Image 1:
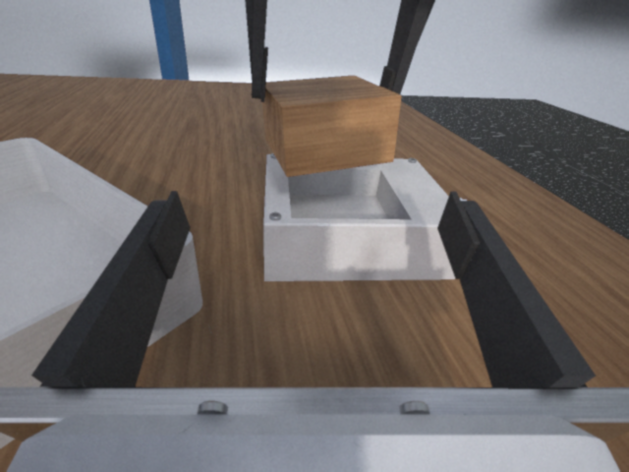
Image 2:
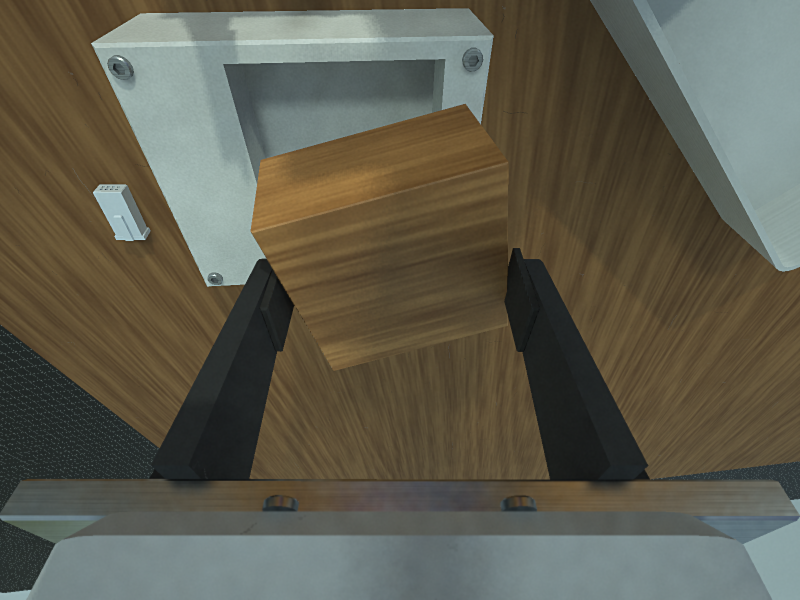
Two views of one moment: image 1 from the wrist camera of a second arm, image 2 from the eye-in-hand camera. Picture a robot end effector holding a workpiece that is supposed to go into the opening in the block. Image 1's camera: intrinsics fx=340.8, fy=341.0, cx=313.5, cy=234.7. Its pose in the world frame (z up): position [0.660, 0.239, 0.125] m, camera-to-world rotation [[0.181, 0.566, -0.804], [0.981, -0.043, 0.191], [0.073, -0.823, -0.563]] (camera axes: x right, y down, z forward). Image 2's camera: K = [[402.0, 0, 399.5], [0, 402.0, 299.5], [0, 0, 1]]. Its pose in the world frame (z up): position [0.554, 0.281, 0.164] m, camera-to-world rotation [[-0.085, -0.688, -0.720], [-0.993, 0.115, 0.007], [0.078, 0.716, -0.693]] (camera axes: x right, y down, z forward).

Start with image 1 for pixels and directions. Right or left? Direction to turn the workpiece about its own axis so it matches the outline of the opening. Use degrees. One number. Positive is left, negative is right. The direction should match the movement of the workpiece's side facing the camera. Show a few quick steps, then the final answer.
Across its leading end, its midline runs from [275, 156] to [370, 144]
Matched to the opening, that would run from [273, 152] to [373, 147]
So it's rolled about 11° right
Answer: 11

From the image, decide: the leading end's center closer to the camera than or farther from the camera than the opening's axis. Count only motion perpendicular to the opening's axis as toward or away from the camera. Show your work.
Image 1: leading end at [324, 150], opening at [342, 190]
Image 2: leading end at [385, 216], opening at [346, 165]
Let g be the gap along the axis, d the offset away from image 1's camera, and s the offset to the right in image 1
s ≈ -12.9 mm
In image 1 it looks 20.7 mm out along the axis: 0.9 g + 0.44 d + 0.02 s = 20.7
In image 2 it looks 14.5 mm out along the axis: 0.46 g + 0.89 d - 0.06 s = 14.5
Solving: g = 21.1 mm, d = 4.5 mm
Answer: Farther

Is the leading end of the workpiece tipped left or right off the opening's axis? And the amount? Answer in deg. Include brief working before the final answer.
Leading end at [324, 150]
30 mm back along its center line: [324, 92]
If it were straight, that would be at [329, 92]
The difference has a component of 5.4 px left
At about 1.98 px/mm, that's 5.4 / 1.98 = 2.7 mm
Its tail end leans asin(2.7 / 30) = 5° that way, so its leading end points right
Answer: Right, 5 deg

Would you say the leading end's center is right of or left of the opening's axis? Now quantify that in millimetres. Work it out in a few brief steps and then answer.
Leading end at [324, 150], opening at [342, 190]
Gap along the axis ≈ 21.0 mm
Pushed straight in, it lands at [321, 184]
Its miss has a component of 22.1 px left
Scale that way ≈ 1.72 px/mm
Offset = 22.1 / 1.72 = 12.8 mm
Answer: Left, 12.8 mm

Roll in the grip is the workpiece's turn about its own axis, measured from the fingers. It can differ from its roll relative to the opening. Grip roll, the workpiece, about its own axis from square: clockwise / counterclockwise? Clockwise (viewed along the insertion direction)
Counterclockwise

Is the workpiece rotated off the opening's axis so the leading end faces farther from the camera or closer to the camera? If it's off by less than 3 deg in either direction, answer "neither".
neither
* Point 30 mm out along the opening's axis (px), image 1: [349, 139]
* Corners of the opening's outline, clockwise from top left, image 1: [287, 167], [380, 170], [411, 219], [291, 218]
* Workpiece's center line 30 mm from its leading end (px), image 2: [401, 282]
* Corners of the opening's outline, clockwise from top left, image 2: [223, 64], [445, 59], [432, 235], [273, 243]
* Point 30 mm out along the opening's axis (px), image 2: [344, 216]
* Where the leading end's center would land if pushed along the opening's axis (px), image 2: [382, 182]
